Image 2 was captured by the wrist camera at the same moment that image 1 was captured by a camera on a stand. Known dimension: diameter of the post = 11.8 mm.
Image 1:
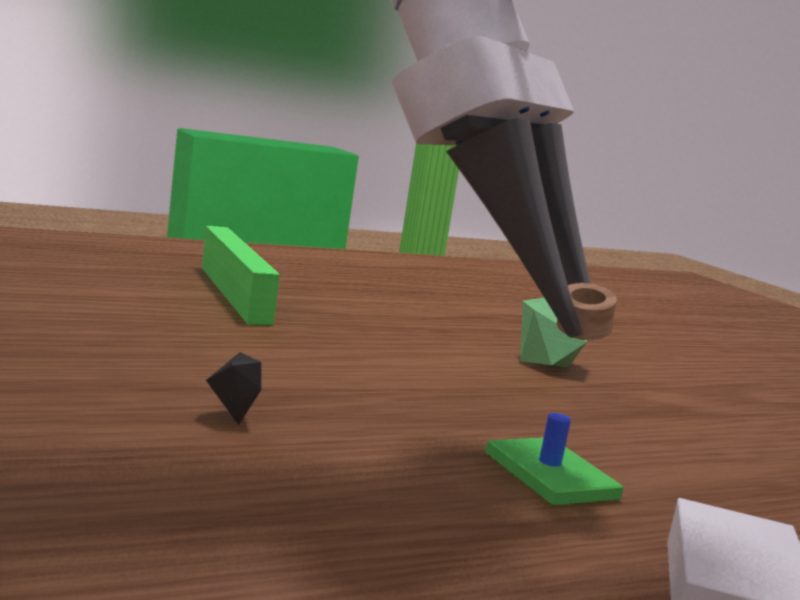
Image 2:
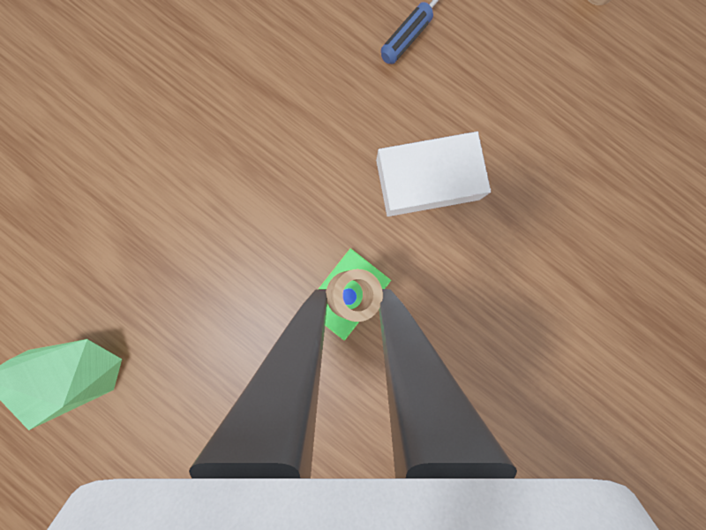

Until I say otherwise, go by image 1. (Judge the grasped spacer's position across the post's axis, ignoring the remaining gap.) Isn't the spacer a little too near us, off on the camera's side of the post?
Yes
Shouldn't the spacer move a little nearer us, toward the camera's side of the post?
No
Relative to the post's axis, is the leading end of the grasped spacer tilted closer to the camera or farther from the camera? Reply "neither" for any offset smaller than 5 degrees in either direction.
farther
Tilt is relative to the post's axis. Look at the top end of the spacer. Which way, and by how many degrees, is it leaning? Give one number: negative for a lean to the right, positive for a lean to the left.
+3°
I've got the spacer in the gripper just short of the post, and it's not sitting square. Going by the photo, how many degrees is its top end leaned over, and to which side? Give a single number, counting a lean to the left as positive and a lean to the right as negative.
3°
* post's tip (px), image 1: (559, 417)
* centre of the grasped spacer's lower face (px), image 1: (584, 326)
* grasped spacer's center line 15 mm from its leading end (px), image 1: (587, 299)
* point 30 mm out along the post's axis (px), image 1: (571, 361)
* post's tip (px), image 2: (348, 296)
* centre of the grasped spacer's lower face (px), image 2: (348, 294)
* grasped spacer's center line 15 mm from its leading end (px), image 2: (357, 295)
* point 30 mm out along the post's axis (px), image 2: (347, 298)
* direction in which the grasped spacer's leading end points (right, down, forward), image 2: [-0.30, 0.07, 0.95]
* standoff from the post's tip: 4.9 cm
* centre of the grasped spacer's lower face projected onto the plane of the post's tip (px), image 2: (349, 292)
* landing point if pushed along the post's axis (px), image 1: (564, 419)
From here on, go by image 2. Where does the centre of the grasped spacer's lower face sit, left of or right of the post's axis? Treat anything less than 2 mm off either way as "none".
none
